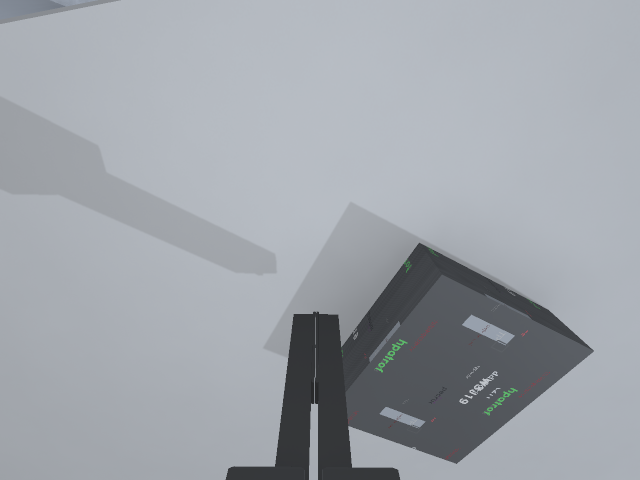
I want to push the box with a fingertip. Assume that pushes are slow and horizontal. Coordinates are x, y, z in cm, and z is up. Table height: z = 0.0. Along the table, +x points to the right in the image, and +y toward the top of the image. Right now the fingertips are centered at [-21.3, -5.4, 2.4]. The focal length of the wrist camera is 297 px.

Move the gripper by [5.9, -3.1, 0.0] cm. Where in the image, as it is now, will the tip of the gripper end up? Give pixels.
[430, 369]

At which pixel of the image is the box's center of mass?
[439, 362]

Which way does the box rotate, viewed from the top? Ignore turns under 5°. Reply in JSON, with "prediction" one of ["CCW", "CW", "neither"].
{"prediction": "neither"}
